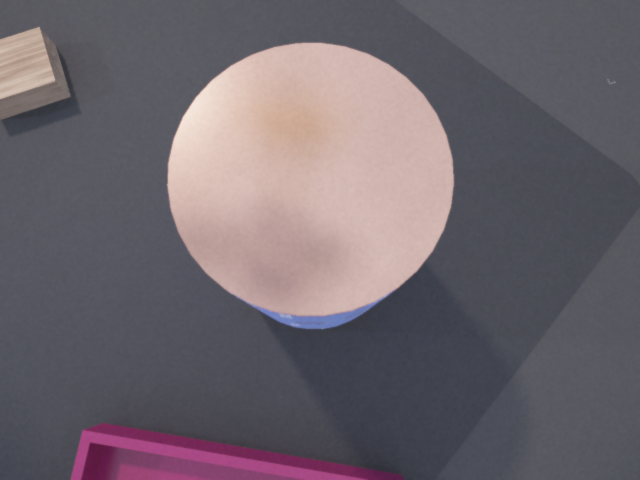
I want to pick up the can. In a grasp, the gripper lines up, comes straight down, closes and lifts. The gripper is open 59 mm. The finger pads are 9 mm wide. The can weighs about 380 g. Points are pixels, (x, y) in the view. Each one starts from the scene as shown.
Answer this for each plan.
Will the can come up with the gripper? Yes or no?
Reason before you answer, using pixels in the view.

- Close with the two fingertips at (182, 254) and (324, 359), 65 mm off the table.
Way in: clear.
The fingers overlap it by 45 mm from their tips.
They meet a corner or a slope.
That's too steep for friction to hold.
Answer: No

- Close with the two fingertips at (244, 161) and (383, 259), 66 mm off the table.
Way in: a finger hits the can at (410, 252).
Answer: No
